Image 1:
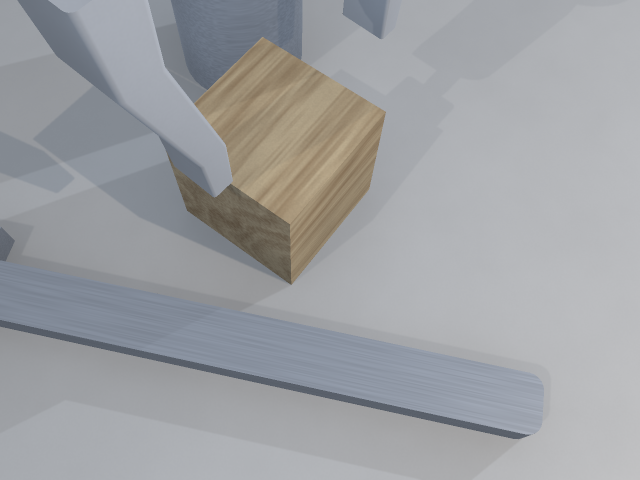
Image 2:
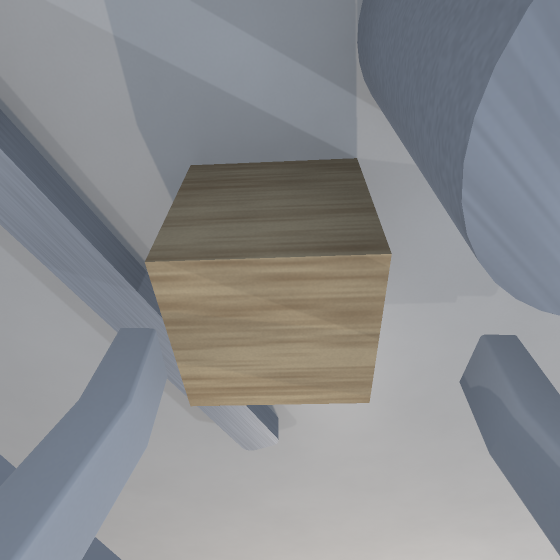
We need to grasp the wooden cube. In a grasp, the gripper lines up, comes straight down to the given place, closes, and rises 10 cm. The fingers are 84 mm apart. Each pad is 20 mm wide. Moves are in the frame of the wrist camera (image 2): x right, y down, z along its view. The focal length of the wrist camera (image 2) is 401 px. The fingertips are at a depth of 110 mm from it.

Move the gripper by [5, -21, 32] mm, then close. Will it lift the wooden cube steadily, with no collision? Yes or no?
No
